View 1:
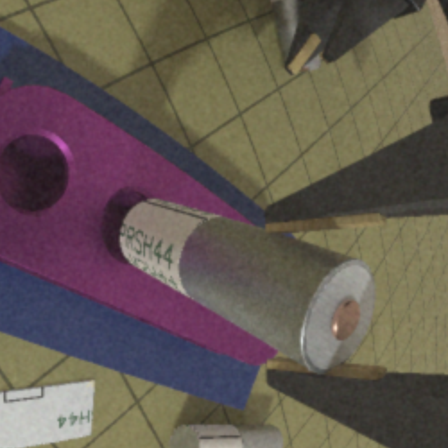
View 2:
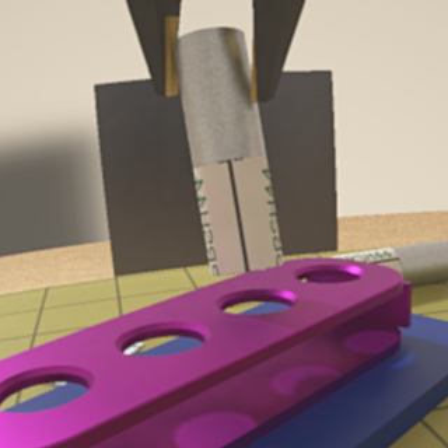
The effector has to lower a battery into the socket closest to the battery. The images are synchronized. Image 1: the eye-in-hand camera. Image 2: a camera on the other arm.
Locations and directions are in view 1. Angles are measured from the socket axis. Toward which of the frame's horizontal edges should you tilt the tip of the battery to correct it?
Toward the bottom edge
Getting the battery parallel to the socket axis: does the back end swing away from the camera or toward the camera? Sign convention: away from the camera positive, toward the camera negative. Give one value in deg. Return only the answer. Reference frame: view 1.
8
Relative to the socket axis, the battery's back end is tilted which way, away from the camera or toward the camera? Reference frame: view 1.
toward
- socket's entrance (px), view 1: (134, 225)
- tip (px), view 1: (151, 234)
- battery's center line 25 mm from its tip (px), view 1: (200, 254)
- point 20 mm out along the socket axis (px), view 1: (177, 227)
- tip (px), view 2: (247, 270)
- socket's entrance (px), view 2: (256, 300)
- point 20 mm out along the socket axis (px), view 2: (253, 233)
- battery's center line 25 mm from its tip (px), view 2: (233, 185)
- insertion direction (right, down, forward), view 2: [0.06, 0.91, 0.41]
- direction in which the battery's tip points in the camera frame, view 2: [0.16, 0.96, 0.22]
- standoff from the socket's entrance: 9.1 mm
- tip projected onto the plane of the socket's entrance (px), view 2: (249, 300)
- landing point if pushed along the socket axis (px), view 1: (133, 233)
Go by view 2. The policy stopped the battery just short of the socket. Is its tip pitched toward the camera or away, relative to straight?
Its tip is pitched toward the camera.
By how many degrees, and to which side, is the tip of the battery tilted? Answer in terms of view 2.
6° to the right
